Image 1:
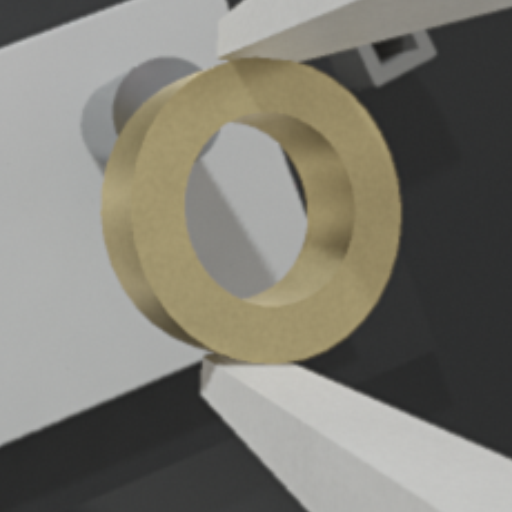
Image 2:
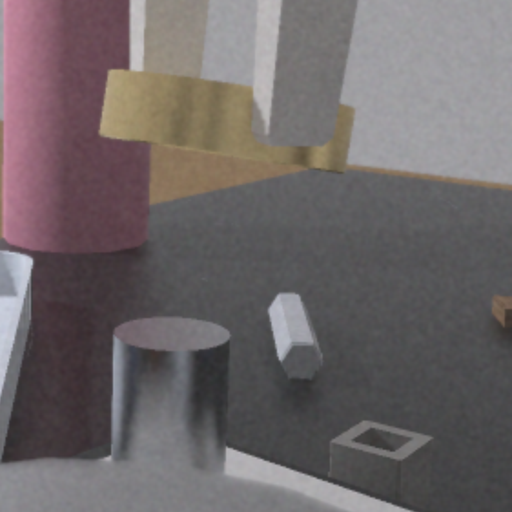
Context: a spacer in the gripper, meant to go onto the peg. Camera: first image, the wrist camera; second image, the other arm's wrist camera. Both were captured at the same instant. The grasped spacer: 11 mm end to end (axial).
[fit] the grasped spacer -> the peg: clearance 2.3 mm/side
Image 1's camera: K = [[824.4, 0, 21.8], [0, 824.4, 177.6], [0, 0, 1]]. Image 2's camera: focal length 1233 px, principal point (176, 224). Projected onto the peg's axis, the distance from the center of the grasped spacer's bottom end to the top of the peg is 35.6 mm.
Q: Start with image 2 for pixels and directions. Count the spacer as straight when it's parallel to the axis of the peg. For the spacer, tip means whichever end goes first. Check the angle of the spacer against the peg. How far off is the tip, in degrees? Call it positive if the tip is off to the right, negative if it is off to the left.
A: -7°

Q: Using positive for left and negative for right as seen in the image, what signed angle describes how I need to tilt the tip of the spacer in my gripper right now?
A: -7°

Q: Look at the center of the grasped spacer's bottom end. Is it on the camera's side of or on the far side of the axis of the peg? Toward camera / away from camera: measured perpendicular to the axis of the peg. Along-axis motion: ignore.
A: Camera's side

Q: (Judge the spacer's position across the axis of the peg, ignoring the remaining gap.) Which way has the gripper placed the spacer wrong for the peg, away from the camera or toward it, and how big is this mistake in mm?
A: Toward the camera, 15.4 mm.

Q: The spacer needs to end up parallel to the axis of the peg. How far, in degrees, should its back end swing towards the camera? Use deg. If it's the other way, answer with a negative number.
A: 8

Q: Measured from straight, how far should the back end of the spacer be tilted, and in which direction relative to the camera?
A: 8°, toward the camera

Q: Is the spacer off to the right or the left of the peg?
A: It's off to the right.

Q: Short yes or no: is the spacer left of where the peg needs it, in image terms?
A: No

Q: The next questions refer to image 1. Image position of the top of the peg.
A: (168, 113)

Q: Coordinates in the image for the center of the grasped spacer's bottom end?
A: (230, 210)

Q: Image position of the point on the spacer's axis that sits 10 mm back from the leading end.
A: (269, 208)

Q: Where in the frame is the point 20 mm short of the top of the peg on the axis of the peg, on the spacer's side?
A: (201, 103)

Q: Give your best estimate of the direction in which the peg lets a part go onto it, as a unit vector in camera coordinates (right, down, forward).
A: [-0.10, 0.00, 0.99]

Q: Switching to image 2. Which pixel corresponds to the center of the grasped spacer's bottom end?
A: (221, 155)

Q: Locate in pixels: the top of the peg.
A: (171, 333)

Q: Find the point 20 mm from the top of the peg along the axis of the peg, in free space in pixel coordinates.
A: (174, 226)

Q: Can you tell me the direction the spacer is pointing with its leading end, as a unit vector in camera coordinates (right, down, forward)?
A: [-0.15, 0.99, 0.06]

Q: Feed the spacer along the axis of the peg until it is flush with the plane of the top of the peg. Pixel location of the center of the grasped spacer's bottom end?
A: (214, 360)

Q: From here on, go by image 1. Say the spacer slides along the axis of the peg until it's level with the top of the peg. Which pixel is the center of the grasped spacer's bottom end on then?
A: (164, 203)
